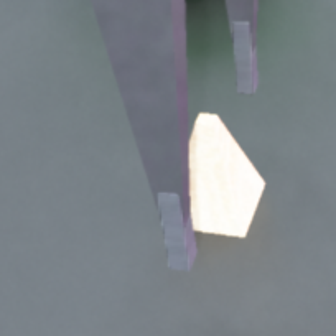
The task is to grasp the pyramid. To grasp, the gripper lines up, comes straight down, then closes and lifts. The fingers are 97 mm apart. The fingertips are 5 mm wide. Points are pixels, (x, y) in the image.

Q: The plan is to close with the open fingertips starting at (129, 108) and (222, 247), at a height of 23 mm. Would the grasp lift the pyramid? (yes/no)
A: no
